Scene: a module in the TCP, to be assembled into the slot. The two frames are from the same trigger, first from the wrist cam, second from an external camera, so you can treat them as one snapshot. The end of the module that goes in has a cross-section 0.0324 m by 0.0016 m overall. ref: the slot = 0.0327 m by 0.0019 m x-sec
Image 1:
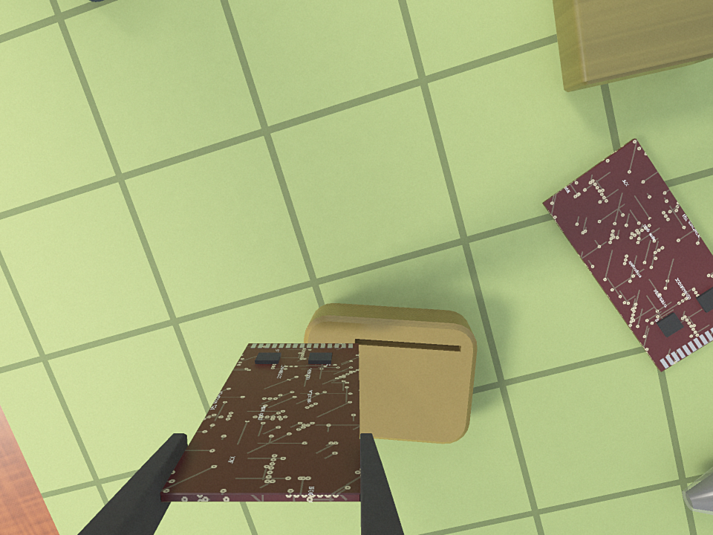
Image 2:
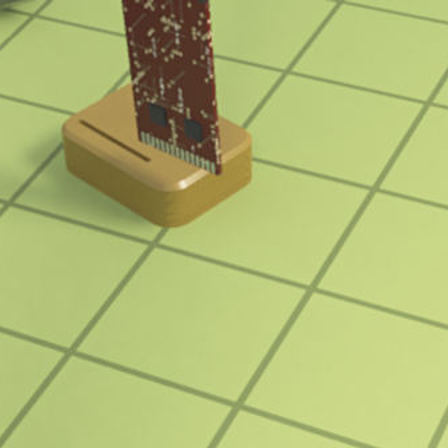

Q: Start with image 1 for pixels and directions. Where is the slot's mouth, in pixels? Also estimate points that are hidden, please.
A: [407, 345]

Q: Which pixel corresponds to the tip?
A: [303, 345]

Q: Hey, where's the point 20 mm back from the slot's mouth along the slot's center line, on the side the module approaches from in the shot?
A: [410, 371]

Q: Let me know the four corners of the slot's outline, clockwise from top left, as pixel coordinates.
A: [354, 338], [461, 345], [460, 351], [354, 344]

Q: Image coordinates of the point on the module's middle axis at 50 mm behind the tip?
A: [278, 435]

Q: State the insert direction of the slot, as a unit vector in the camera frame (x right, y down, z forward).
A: [0.06, -0.20, 0.98]

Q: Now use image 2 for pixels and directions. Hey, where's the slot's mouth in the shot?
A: [113, 140]

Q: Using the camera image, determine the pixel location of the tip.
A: [179, 157]

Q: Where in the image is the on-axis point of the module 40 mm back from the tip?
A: [167, 33]

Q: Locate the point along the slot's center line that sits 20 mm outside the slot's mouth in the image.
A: [108, 84]

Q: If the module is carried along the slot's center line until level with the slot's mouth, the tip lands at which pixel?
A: [180, 181]

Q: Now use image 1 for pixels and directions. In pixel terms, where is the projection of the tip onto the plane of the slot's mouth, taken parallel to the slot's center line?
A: [308, 335]

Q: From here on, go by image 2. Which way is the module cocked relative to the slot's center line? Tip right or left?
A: Right

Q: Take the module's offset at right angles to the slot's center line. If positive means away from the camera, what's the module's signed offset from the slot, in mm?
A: -23.9 mm

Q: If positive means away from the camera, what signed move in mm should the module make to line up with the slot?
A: +23.9 mm

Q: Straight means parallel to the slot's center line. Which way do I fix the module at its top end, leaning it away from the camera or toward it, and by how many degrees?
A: Toward the camera, 3°

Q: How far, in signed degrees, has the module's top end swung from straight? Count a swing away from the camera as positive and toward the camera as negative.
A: +3°

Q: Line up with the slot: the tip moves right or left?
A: Left

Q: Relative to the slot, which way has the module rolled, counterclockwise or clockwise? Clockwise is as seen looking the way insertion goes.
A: Counterclockwise

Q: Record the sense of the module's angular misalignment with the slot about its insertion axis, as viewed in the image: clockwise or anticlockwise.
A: anticlockwise

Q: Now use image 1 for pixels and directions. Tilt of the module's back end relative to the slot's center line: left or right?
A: Right

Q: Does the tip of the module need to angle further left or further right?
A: Further right
